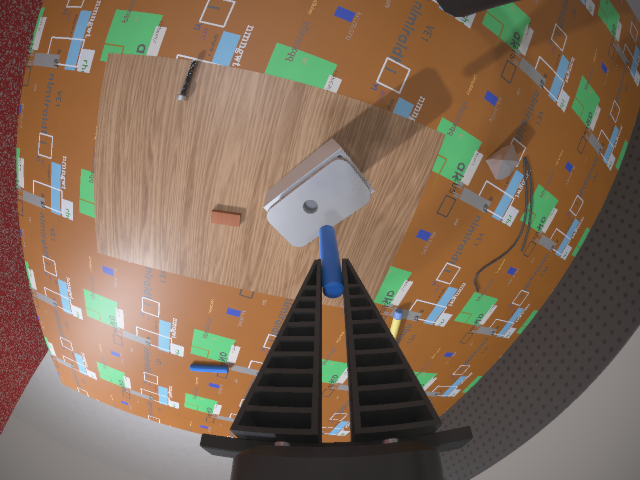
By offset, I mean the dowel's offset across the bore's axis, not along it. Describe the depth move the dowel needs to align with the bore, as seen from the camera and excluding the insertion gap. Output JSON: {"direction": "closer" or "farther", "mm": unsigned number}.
{"direction": "farther", "mm": 2}

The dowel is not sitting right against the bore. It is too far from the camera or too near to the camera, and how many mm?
Too near to the camera, by 2 mm.

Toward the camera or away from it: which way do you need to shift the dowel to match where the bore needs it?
Away

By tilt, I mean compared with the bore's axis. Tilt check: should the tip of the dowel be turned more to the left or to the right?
right

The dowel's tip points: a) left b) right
a

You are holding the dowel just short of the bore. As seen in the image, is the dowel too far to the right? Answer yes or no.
Yes

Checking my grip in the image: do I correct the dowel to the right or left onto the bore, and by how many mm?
Left, 13 mm
